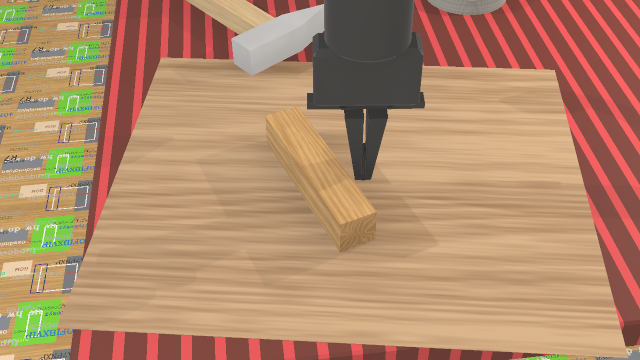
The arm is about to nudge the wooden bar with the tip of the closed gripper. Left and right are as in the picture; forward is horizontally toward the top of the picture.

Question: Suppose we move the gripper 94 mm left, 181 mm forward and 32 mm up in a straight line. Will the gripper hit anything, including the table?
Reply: No.
